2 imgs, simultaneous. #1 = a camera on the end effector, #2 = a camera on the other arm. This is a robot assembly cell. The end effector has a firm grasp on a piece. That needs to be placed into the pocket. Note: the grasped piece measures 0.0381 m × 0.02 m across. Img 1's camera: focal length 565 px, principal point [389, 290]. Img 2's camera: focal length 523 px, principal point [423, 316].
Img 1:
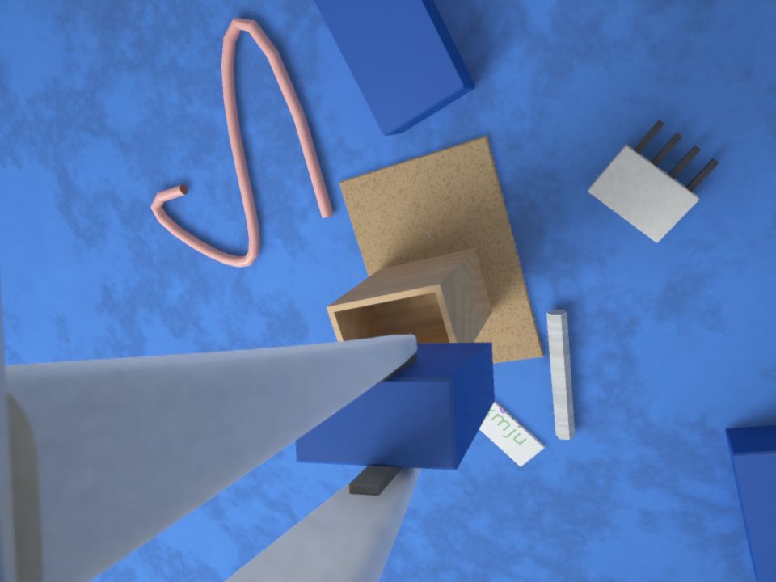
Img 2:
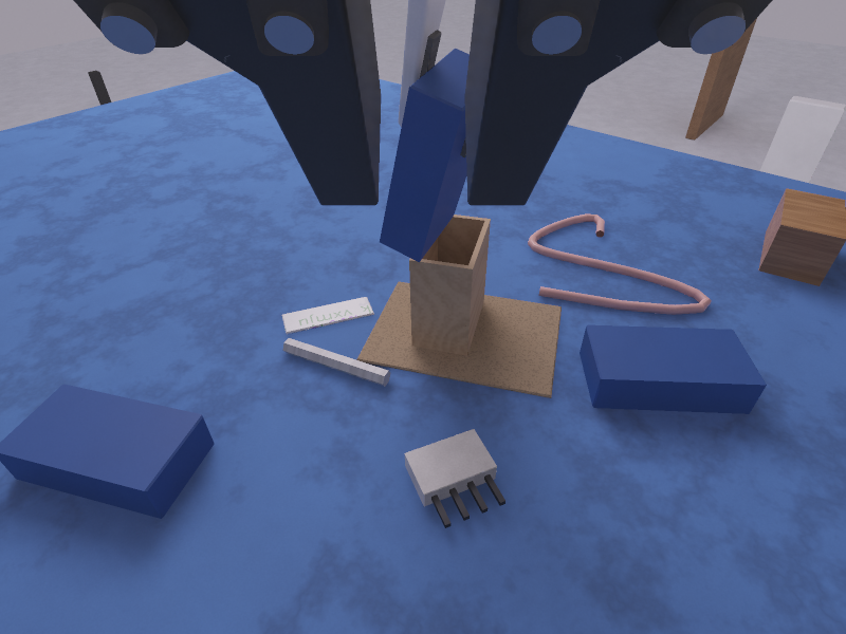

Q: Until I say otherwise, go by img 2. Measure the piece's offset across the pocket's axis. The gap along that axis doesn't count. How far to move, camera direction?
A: 17 mm away from the camera.
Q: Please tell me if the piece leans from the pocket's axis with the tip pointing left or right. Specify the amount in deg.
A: 12 degrees left
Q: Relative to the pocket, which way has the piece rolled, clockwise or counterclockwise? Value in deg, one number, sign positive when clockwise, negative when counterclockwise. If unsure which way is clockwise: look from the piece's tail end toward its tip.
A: 9
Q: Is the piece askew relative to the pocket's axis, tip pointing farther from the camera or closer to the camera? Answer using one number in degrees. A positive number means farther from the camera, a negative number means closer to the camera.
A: 12
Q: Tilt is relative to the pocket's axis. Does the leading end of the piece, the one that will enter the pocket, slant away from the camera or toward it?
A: away
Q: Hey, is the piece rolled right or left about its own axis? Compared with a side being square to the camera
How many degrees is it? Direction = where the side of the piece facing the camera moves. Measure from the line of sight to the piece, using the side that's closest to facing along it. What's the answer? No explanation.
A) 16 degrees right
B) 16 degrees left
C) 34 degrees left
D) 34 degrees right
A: B
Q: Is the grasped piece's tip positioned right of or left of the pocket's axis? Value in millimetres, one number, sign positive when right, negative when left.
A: -17
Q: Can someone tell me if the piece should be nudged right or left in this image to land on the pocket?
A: It should be nudged right.
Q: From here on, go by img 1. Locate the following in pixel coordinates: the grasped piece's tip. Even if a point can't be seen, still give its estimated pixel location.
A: [438, 371]
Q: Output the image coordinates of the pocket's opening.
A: [391, 333]
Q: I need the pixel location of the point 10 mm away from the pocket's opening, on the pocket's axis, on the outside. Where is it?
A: [382, 343]
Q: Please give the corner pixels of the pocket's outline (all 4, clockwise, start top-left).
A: [333, 312], [435, 292], [453, 356], [353, 370]
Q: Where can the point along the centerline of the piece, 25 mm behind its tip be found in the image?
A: [421, 384]
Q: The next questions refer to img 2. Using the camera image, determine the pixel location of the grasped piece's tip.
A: [417, 229]
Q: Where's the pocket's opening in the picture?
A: [452, 238]
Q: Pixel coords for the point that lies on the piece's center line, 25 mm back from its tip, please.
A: [429, 186]
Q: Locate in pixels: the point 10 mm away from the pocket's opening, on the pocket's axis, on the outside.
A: [452, 220]
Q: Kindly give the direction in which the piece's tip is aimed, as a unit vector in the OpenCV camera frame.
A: [-0.20, 0.60, 0.77]
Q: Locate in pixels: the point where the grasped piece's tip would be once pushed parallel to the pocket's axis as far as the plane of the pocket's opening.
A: [418, 256]
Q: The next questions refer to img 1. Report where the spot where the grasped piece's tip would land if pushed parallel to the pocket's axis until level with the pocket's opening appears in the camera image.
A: [450, 354]
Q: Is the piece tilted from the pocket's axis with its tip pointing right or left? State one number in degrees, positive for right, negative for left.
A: -3
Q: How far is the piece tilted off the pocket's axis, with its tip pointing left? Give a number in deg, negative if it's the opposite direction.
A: 3
